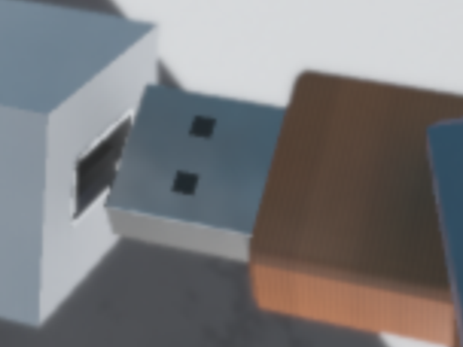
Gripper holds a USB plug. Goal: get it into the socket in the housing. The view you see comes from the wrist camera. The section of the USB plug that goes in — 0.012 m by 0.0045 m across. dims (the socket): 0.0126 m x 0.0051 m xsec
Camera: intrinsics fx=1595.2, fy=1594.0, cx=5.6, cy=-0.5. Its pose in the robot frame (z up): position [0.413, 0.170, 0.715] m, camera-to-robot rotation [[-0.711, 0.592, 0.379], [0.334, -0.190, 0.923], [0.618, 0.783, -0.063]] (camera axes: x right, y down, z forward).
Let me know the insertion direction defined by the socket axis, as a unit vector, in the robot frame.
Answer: [0.70, 0.08, -0.71]
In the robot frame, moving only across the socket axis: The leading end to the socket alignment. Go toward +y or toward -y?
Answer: +y
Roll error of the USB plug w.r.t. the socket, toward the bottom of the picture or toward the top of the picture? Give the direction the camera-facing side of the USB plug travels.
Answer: Down
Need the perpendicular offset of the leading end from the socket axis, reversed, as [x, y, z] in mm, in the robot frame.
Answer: [1.0, 0.9, 1.1]
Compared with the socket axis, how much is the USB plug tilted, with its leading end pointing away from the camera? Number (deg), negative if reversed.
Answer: -3
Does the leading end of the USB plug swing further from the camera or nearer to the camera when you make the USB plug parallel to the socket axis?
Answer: Further
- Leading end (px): (127, 157)
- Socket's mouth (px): (103, 165)
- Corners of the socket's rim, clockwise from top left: (75, 163), (131, 111), (128, 167), (72, 223)
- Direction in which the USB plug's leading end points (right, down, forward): [-0.93, -0.14, 0.34]
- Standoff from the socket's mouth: 2.3 mm
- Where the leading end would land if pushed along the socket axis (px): (100, 151)
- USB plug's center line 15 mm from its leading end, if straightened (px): (312, 194)
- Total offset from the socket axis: 1.7 mm
